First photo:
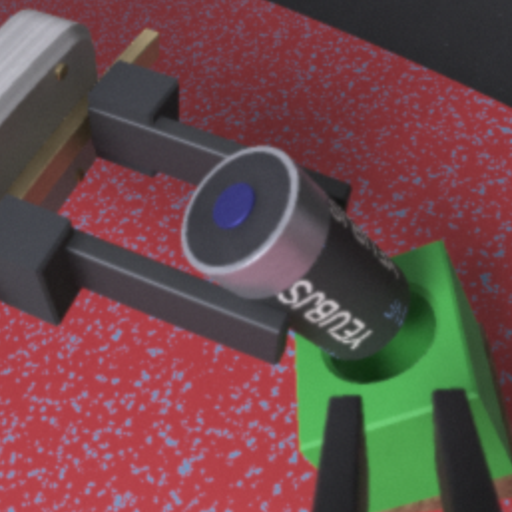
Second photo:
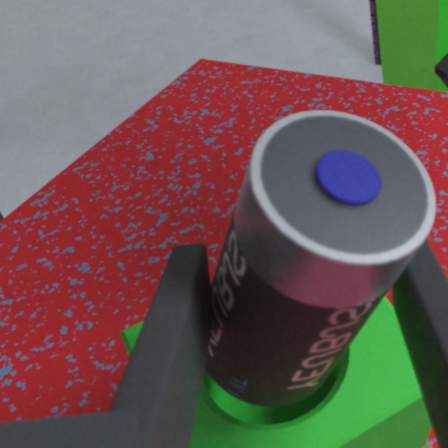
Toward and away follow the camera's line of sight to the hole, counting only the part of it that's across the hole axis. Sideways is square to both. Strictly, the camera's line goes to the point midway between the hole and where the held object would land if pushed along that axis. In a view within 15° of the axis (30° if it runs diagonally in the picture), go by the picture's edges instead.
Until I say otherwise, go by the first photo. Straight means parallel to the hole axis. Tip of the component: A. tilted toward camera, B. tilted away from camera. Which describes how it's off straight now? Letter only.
B

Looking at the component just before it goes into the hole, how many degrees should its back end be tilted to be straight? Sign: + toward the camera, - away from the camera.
-12°

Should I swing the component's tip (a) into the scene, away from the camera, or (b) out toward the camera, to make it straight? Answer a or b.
b

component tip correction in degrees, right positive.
-12

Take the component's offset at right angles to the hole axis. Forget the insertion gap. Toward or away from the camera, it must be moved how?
Toward the camera

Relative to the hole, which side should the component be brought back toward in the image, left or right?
Right

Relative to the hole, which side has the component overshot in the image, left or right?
Left

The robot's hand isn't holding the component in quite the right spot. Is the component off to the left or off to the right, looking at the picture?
It's off to the left.
